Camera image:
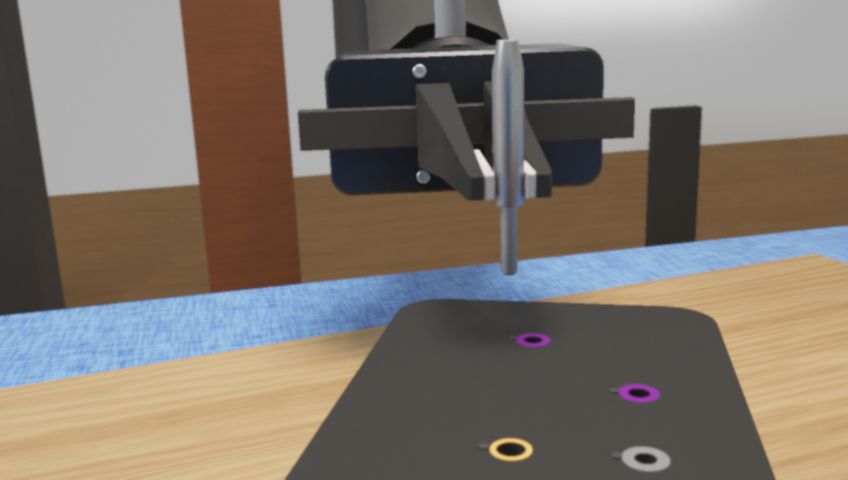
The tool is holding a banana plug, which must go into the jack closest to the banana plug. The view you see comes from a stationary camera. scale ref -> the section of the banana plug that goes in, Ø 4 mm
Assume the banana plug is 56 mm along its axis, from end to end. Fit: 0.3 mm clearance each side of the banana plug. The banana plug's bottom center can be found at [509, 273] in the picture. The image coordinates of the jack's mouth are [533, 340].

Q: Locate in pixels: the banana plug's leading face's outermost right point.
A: [515, 273]
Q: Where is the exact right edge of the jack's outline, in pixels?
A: [542, 340]
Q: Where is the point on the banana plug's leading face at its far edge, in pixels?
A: [509, 271]
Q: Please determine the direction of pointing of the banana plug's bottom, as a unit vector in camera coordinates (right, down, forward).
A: [0.04, 0.96, 0.29]
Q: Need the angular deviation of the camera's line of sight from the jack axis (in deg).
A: 68°
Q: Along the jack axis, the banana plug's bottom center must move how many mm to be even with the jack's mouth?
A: 16.9 mm
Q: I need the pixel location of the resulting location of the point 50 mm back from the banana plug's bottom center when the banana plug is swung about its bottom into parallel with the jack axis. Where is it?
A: [507, 67]
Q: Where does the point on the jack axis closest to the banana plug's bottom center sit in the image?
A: [533, 275]
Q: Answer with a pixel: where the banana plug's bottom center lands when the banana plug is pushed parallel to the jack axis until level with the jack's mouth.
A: [509, 337]
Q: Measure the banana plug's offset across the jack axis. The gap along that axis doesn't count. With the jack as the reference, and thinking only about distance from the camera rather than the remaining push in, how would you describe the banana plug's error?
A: Further from the camera than the target
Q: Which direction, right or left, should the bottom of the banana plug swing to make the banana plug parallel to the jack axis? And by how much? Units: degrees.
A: 0°
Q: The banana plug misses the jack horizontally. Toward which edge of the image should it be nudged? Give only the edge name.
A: right
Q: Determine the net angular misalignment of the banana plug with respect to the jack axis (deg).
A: 2°
